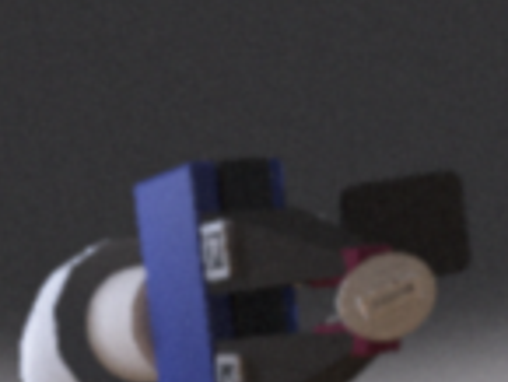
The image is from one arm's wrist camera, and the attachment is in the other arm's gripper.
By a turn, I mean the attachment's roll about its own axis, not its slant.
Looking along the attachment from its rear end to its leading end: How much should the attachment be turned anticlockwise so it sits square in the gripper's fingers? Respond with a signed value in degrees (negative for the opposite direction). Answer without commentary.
18
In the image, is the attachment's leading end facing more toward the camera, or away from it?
toward
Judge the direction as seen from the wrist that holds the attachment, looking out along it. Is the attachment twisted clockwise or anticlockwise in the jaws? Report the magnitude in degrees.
18 deg clockwise
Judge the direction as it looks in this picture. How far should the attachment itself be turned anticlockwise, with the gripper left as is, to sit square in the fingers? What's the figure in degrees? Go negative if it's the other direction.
-18
